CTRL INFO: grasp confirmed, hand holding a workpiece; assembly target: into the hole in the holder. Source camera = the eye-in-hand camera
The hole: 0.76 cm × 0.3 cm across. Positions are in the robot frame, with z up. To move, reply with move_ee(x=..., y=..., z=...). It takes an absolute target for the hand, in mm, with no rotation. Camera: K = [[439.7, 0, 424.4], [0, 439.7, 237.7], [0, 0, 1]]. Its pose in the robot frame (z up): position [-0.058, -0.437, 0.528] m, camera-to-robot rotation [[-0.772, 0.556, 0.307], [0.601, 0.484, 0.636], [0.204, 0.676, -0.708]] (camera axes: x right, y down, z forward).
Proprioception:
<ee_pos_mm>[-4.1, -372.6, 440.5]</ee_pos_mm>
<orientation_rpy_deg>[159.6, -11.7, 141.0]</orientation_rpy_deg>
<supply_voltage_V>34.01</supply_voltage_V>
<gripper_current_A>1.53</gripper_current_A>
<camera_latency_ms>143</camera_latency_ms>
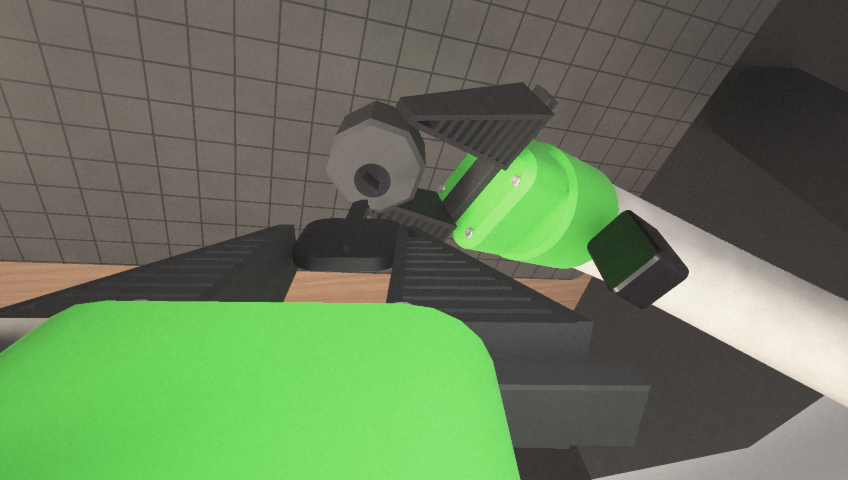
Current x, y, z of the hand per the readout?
[-4.1, -372.6, 440.5]
